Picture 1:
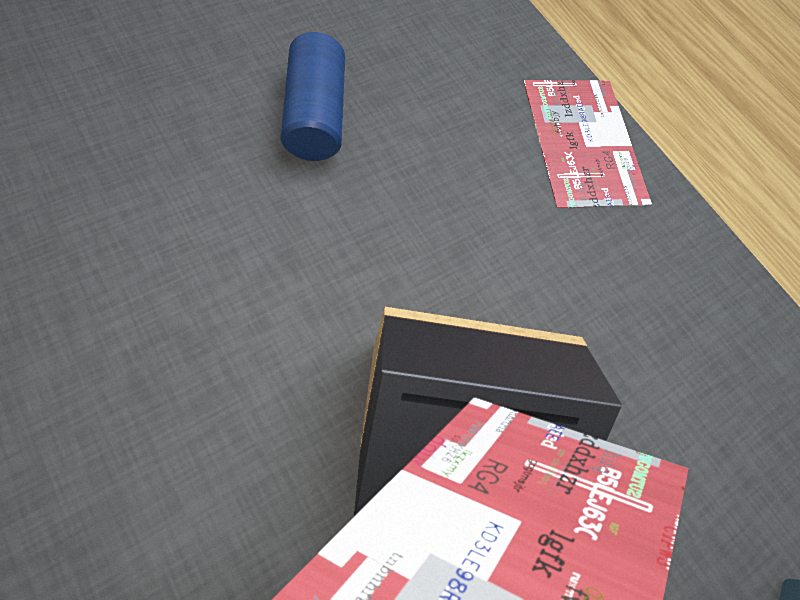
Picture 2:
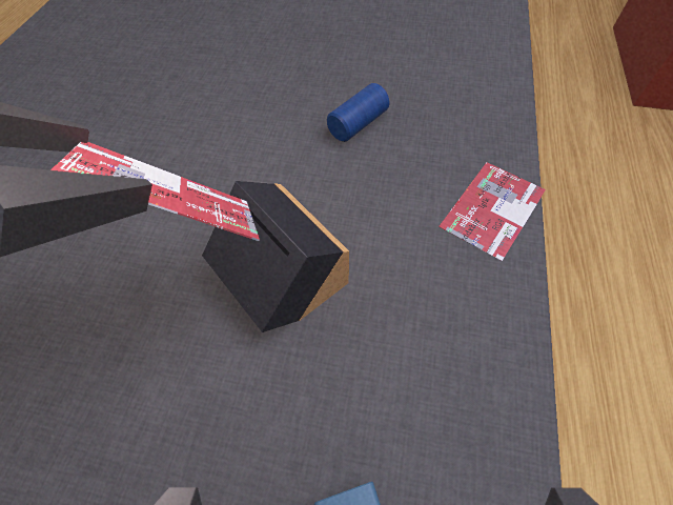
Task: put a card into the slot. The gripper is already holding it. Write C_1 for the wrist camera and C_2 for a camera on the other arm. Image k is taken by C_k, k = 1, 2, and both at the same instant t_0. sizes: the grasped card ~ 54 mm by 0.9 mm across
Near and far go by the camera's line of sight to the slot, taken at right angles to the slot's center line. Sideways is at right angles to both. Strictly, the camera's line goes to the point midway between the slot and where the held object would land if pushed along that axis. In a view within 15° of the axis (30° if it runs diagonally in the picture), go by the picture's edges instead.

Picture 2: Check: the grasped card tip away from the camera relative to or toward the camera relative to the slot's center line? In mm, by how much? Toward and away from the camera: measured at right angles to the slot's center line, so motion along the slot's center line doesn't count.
Toward, 19.8 mm
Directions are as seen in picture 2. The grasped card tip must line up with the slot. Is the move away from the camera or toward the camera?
Away
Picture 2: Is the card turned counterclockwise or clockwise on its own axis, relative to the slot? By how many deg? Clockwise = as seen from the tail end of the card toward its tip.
Counterclockwise, 10°
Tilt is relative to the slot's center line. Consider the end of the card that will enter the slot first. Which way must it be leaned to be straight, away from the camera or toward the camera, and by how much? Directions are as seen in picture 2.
Away from the camera, 26°
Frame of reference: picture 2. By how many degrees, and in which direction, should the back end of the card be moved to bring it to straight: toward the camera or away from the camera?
26°, toward the camera
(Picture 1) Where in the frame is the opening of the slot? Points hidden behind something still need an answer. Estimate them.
(490, 409)
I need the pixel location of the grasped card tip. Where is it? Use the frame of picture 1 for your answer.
(570, 430)
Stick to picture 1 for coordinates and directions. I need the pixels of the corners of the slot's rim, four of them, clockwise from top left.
(402, 392), (579, 417), (576, 425), (400, 400)
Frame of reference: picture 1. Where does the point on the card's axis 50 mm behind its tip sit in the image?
(493, 561)
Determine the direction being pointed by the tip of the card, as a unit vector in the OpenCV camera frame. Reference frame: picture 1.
[0.54, -0.28, 0.80]
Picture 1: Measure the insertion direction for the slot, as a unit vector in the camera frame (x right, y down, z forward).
[0.00, -0.44, 0.90]
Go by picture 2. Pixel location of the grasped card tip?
(252, 219)
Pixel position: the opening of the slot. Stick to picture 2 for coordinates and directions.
(261, 225)
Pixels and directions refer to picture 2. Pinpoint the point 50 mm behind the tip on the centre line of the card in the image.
(154, 184)
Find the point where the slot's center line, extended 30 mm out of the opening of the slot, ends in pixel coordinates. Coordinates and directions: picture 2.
(221, 226)
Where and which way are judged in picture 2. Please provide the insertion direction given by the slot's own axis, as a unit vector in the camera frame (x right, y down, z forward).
[0.59, -0.08, 0.80]
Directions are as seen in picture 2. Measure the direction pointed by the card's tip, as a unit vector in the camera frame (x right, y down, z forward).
[0.84, 0.30, 0.45]
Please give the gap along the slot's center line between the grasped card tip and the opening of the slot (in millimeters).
25.1 mm
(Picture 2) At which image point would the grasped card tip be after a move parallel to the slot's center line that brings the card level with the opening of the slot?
(284, 218)
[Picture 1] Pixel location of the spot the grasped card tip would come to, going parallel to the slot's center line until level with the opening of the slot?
(546, 375)
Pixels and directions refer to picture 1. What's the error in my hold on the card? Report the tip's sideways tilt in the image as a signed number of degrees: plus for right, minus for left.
28°
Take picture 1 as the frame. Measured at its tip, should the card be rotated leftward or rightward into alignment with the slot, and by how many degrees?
Leftward, 28°
